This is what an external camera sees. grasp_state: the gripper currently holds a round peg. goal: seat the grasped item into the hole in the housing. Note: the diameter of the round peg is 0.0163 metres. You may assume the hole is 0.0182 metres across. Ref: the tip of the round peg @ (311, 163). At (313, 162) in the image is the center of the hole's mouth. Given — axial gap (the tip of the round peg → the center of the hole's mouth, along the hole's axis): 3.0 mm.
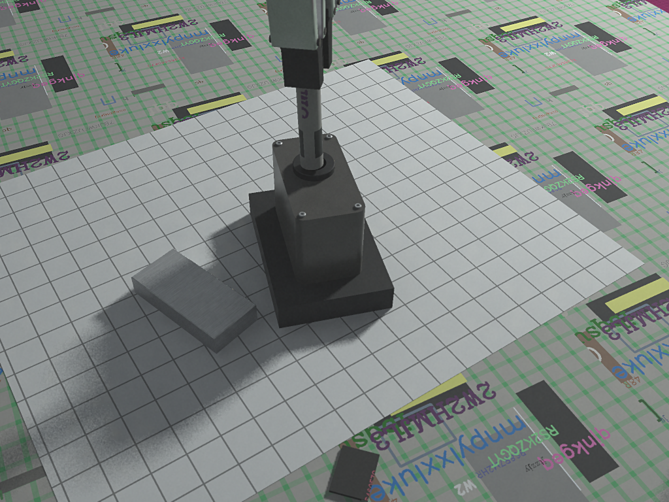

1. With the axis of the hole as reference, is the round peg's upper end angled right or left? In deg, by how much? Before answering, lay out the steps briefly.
Tip at (311, 163)
50 mm back along its center line: (308, 101)
If it were straight, that would be at (311, 103)
The difference has a component of 2.5 px left
At about 1.51 px/mm, that's 2.5 / 1.51 = 1.7 mm
Its upper end leans asin(1.7 / 50) = 2° that way, so its tip points right
So: 2 degrees left
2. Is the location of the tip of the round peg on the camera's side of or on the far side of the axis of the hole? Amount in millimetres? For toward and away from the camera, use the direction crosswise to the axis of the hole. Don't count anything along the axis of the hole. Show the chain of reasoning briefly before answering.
Tip at (311, 163), hole at (313, 162)
Gap along the axis ≈ 3.0 mm
Pushed straight in, it lands at (311, 166)
Its miss has a component of 4.1 px towards the camera
Scale that way ≈ 0.86 px/mm
Offset = 4.1 / 0.86 = 4.8 mm
So: 4.8 mm to the camera's side
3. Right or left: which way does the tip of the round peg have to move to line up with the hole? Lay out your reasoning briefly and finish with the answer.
Tip at (311, 163), hole at (313, 162)
Gap along the axis ≈ 3.0 mm
Pushed straight in, it lands at (311, 166)
Its miss has a component of 1.8 px left
Scale that way ≈ 1.4 px/mm
Offset = 1.8 / 1.4 = 1.3 mm
So: Right
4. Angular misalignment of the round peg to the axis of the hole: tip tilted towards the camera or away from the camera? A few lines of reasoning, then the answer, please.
If it were straight, the round peg would be seen about 52° from end-on
It's seen about 55° from end-on
Its upper end leans 55 - 52 = 3° away from the camera, so its tip points towards the camera
So: Towards
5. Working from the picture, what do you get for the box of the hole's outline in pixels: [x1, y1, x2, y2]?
[301, 155, 326, 170]
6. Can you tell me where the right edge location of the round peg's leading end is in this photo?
(323, 163)
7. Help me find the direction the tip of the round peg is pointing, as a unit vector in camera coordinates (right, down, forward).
[0.02, 0.75, 0.67]
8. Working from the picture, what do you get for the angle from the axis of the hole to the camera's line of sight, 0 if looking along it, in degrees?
53
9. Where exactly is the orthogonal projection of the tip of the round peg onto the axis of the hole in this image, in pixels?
(313, 159)
